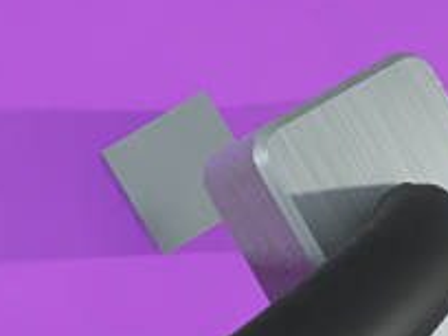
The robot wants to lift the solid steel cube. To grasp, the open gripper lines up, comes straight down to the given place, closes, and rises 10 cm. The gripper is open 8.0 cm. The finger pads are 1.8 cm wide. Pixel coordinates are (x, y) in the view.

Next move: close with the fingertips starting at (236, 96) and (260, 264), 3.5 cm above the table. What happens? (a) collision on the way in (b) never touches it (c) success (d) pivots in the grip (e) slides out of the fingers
e
